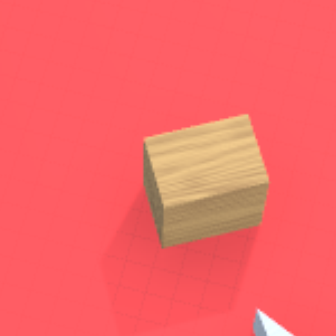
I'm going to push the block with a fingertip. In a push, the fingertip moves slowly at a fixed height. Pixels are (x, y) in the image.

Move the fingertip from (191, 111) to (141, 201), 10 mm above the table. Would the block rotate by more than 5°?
Yes.
